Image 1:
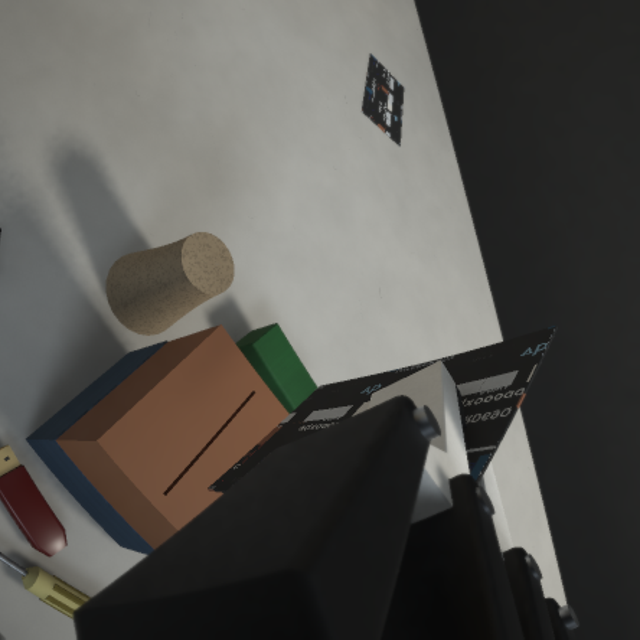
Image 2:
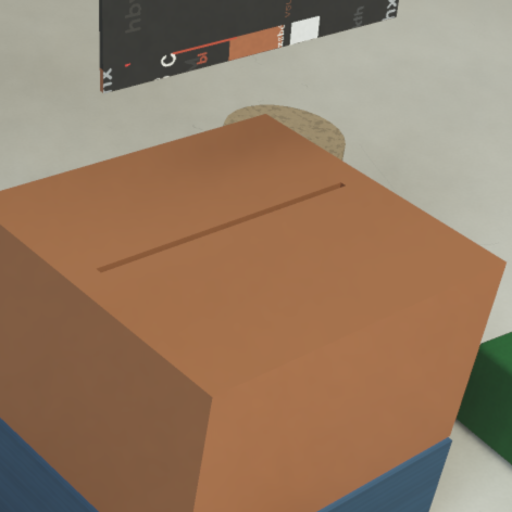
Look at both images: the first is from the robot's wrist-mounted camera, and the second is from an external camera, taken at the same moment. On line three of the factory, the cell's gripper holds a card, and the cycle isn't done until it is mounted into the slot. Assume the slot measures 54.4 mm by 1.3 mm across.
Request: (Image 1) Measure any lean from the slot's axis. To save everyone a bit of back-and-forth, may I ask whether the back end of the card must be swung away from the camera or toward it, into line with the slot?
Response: Away
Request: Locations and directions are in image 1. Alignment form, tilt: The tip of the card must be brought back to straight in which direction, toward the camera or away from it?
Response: The tip must be brought back 5.0° toward the camera.
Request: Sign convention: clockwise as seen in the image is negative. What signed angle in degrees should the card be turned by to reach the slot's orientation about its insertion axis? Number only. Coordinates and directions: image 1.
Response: 6.8
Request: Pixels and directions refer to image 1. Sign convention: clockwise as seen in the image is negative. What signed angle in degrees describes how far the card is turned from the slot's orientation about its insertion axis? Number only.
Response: -6.8
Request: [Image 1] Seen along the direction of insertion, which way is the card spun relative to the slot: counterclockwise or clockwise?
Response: It's spun clockwise.
